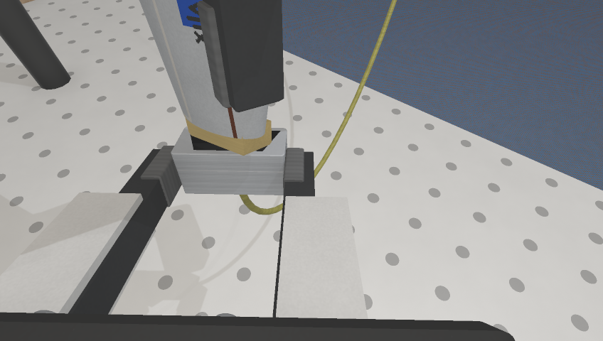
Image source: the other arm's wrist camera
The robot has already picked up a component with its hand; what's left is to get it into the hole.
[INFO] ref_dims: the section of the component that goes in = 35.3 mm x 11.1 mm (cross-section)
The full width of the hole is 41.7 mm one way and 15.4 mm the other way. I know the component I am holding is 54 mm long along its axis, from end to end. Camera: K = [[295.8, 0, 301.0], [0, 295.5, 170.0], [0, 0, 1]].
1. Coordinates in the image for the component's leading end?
(225, 138)
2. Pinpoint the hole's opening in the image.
(231, 139)
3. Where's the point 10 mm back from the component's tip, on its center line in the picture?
(222, 115)
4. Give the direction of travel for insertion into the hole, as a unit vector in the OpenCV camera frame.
[-0.01, 0.75, 0.66]
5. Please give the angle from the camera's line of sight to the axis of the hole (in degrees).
55
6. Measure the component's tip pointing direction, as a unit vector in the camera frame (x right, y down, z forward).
[-0.04, 0.75, 0.66]
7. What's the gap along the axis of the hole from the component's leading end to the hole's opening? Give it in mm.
8.6 mm
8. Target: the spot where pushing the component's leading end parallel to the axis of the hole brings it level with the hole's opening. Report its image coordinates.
(228, 155)
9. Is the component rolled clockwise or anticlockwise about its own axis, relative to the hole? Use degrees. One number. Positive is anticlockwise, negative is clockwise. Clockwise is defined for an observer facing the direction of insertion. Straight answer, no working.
-27
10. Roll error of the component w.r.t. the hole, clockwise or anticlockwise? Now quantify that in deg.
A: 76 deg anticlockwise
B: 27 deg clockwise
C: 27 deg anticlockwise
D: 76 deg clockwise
B
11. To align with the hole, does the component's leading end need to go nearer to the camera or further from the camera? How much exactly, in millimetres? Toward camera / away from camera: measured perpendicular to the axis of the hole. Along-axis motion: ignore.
10.9 mm further
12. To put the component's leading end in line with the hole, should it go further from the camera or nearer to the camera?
further
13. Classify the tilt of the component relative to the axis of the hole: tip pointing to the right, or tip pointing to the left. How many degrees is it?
2 deg left
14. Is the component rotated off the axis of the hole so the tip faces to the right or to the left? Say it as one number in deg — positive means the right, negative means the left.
-2
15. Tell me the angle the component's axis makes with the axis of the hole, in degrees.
2
